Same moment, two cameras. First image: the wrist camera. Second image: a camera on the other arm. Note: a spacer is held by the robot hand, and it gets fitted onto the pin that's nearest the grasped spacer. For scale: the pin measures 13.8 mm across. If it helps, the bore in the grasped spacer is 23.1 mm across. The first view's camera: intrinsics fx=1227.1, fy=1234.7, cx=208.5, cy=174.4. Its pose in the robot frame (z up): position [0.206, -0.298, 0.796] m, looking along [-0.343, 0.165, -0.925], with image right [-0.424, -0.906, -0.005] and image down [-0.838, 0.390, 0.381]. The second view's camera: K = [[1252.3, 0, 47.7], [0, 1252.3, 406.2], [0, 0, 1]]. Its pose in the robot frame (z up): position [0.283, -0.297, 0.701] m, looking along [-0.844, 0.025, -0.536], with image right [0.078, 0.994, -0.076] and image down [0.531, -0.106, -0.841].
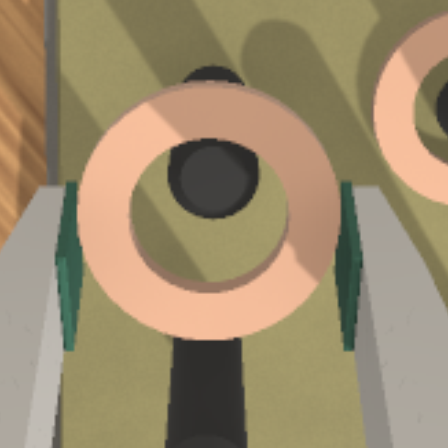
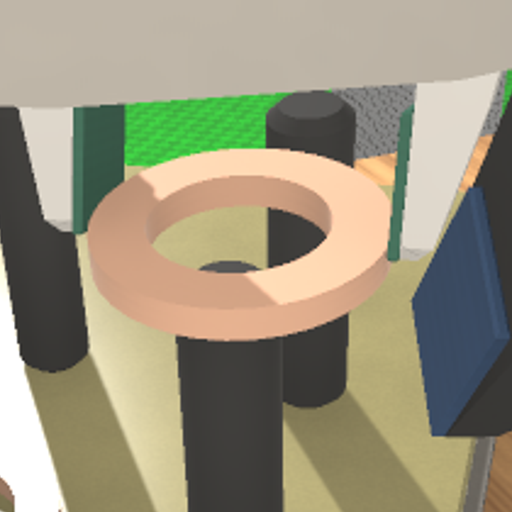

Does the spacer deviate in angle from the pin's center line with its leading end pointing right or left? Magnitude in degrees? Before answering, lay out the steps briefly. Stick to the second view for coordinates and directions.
Leading end at (238, 253)
10 mm back along its center line: (236, 183)
If it were straight, that would be at (236, 183)
The difference has a component of 0.2 px left
At about 8.3 px/mm, that's 0.2 / 8.3 = 0.0 mm
Its tail end leans asin(0.0 / 10) = 0° that way
Final answer: 0°

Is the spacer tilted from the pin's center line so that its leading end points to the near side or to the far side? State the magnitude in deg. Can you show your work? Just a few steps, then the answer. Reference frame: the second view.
If it were straight, the spacer would be seen about 57° from end-on
It's seen about 57° from end-on
Its tail end leans 57 - 57 = 0°
Final answer: 0°

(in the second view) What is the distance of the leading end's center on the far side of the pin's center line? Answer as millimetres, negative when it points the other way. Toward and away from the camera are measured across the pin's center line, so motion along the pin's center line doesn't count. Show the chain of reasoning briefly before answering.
The second view: leading end at (238, 253), pin at (226, 281)
The first view: leading end at (208, 207), pin at (213, 178)
Let g be the gap along the axis, d the offset away from the second view's camera, and s the offset to the right in the second view
s ≈ 1.6 mm
In the second view it looks 3.5 mm out along the axis: 0.83 g + 0.56 d = 3.5
In the first view it looks 4.2 mm out along the axis: 0.27 g + 0.93 d + 0.23 s = 4.2
Solving: g = 1.8 mm, d = 3.6 mm
Final answer: 3.6
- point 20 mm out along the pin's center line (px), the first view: (213, 219)
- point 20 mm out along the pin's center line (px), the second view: (221, 137)
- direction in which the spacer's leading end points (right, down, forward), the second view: [0.12, 0.77, 0.63]
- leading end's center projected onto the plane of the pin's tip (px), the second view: (239, 265)
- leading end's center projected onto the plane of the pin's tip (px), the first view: (208, 204)
